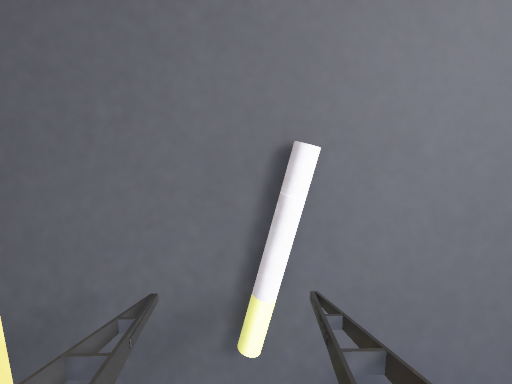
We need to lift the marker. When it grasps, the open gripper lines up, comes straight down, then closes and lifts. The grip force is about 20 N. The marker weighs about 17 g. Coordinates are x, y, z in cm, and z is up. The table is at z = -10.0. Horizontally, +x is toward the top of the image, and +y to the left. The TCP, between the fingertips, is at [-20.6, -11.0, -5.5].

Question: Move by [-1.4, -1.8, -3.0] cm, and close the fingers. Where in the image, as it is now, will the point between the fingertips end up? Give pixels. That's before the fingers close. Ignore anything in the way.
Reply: [266, 290]

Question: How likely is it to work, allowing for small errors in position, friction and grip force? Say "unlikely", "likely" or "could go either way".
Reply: unlikely
